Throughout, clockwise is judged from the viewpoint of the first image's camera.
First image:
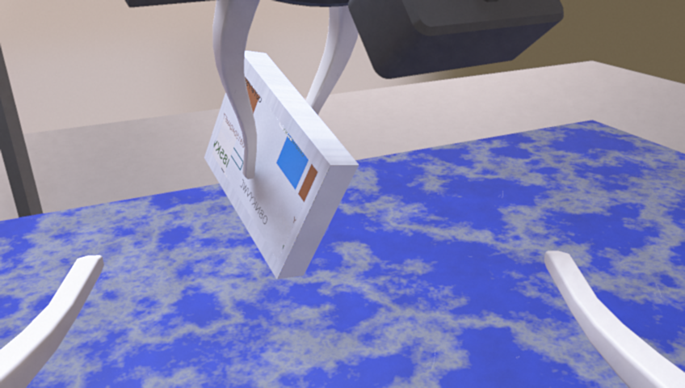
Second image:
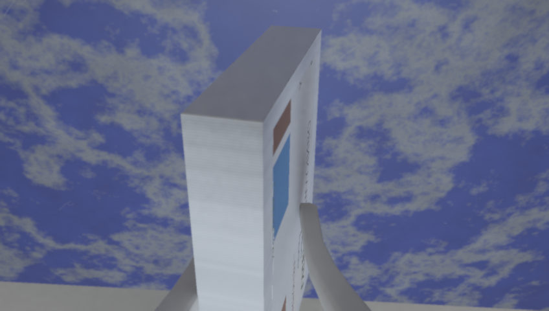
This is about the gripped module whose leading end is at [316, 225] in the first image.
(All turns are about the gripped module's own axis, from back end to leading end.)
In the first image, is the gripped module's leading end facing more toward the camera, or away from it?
toward
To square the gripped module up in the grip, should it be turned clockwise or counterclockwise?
counterclockwise
